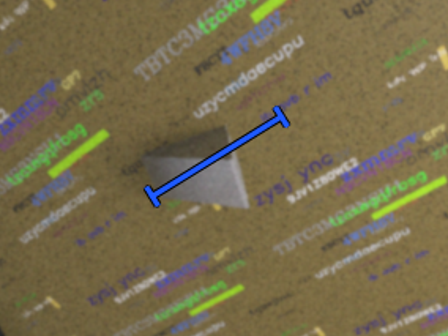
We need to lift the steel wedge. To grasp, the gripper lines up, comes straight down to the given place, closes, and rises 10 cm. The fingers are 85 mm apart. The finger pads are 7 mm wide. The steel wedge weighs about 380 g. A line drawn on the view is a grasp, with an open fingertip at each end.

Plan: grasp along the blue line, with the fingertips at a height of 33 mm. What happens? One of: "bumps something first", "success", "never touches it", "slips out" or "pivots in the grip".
pivots in the grip
